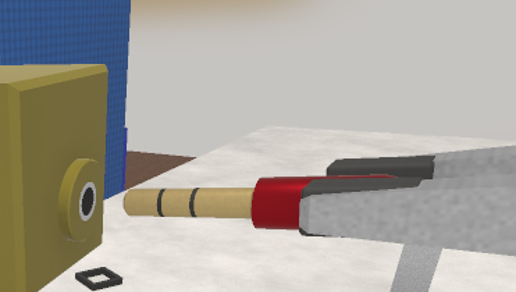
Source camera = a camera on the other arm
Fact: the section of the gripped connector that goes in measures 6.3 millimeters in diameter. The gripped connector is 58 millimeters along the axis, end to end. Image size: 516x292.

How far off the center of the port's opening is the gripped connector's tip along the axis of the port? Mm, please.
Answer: 9 mm
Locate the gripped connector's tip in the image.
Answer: (127,202)
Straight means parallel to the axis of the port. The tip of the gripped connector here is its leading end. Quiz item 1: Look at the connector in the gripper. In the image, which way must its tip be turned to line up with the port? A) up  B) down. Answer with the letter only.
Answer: A
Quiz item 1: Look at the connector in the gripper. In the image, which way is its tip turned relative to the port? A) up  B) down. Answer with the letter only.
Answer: B
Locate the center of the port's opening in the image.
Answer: (87,201)
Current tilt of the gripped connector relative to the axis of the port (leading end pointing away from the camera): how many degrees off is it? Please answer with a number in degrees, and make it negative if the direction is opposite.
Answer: 8
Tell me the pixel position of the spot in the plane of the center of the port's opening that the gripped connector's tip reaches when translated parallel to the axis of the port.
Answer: (92,198)
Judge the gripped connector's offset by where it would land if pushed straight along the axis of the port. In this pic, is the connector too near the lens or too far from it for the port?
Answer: Too far
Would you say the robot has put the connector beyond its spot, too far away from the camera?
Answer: Yes
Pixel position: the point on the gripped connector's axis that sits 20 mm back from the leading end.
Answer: (211,202)
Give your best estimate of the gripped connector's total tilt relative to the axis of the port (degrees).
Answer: 10
